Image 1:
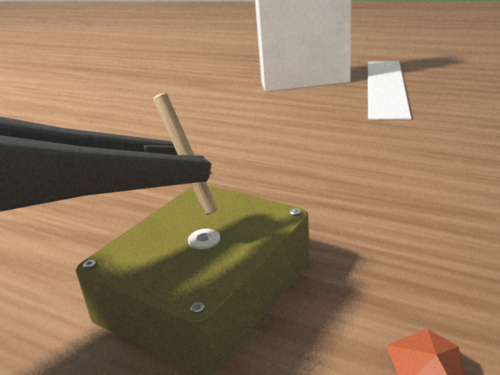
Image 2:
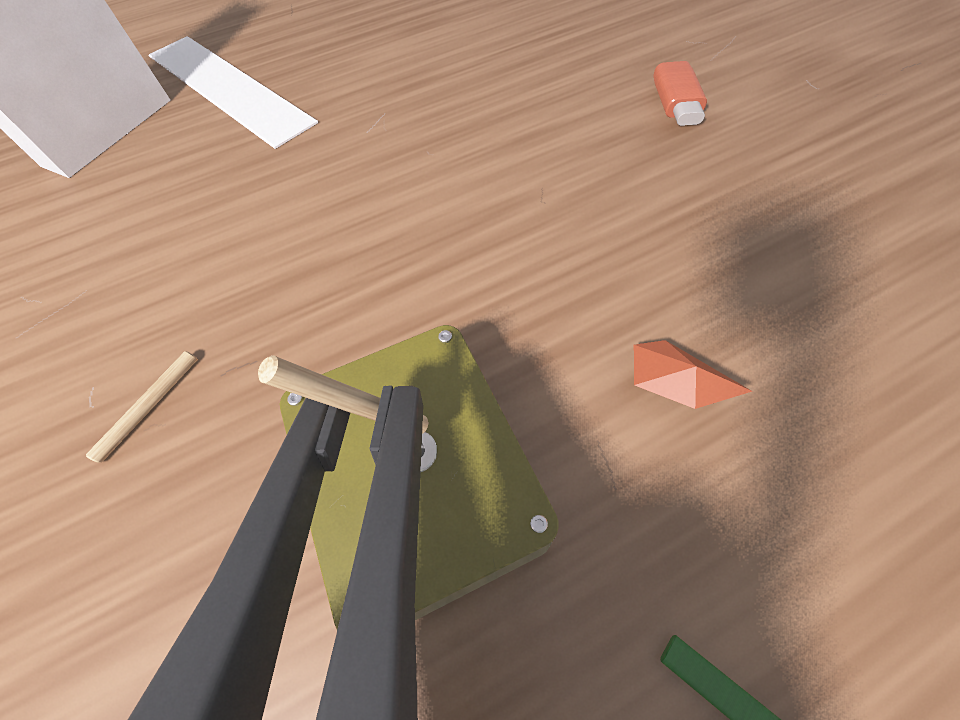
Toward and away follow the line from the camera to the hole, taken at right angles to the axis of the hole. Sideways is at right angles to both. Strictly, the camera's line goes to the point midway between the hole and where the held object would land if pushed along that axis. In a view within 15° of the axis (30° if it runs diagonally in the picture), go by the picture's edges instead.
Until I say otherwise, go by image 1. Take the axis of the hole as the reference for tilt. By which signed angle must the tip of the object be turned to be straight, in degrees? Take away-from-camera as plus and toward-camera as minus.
+23.7°

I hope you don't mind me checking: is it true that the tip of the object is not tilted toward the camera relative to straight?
No

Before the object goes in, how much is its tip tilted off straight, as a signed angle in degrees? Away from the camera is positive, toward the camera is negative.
-23.7°

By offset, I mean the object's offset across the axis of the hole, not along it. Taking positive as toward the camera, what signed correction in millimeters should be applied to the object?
-2.1 mm

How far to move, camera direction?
2.1 mm away from the camera.

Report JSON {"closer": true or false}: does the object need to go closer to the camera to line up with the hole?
{"closer": false}

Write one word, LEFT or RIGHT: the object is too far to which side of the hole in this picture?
RIGHT

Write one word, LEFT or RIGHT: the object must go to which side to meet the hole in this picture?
LEFT

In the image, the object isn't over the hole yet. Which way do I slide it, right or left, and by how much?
Left, 4.4 mm

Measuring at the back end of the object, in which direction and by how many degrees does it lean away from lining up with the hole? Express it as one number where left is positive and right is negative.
+15.5°

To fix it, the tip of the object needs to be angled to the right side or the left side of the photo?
It needs to be angled to the left side.

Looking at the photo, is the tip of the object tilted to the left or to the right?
To the right.
